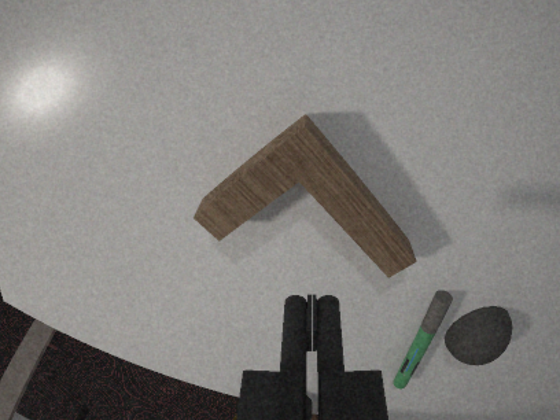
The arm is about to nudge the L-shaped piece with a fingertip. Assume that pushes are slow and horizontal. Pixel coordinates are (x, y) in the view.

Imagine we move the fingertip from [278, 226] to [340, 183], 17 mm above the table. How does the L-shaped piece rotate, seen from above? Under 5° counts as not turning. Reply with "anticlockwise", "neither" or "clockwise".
neither
